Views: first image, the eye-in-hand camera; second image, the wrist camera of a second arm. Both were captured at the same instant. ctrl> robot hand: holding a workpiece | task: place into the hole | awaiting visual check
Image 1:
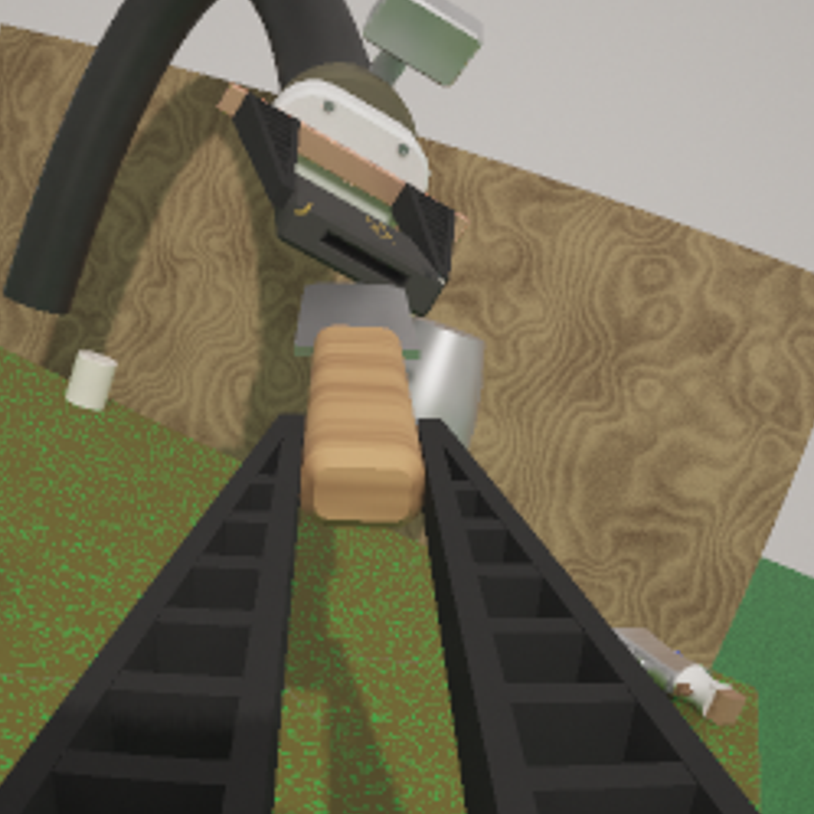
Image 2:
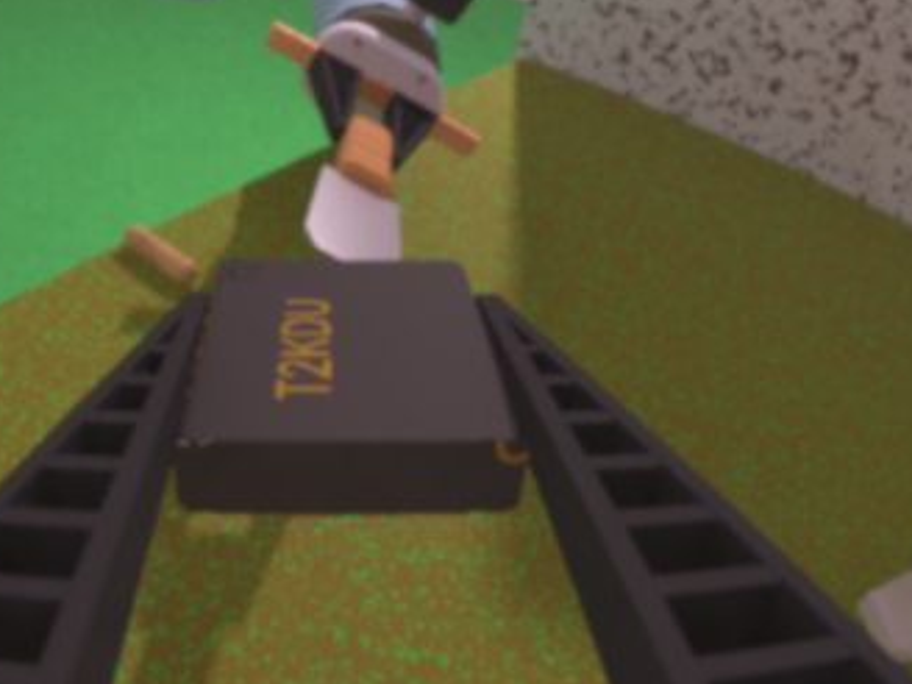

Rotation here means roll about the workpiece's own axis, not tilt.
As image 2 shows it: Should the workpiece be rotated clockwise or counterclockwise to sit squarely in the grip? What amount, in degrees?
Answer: 0°
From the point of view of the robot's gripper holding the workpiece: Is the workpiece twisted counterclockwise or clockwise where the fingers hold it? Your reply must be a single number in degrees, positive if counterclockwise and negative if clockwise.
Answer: 0
